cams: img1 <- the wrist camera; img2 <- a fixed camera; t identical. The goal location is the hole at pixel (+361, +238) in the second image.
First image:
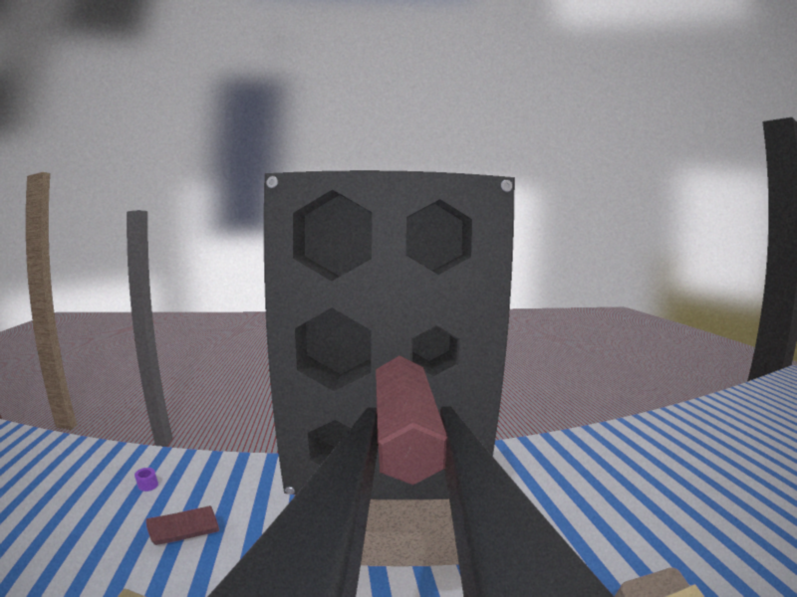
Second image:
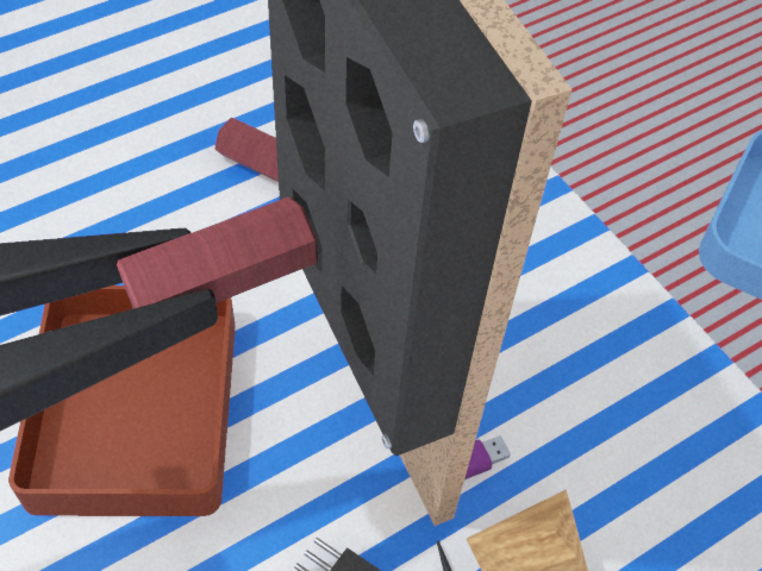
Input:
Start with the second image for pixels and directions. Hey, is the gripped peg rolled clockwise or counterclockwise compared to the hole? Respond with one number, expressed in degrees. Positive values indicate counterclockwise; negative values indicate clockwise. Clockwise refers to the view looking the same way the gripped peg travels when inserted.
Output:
2

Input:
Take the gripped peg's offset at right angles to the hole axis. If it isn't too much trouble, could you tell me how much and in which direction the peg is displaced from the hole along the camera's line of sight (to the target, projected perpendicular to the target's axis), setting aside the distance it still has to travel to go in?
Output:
19 mm away from the camera

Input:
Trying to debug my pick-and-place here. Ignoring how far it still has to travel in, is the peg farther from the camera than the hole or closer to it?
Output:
Farther

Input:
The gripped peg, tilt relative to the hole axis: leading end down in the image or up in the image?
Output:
Up

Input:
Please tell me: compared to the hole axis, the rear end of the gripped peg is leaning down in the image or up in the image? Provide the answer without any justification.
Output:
Down
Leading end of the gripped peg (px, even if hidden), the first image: (399, 379)
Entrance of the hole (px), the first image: (435, 352)
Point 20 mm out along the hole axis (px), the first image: (439, 365)
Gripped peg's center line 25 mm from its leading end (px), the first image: (403, 402)
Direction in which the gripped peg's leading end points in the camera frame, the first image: [-0.05, -0.20, 0.98]
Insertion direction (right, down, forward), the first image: [0.00, -0.17, 0.98]
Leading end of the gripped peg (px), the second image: (305, 228)
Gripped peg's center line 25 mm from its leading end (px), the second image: (242, 253)
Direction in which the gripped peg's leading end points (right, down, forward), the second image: [0.89, -0.37, 0.27]
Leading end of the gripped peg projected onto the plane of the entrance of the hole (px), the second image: (340, 217)
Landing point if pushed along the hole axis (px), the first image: (399, 370)

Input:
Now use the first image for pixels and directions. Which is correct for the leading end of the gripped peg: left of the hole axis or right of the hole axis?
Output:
Left
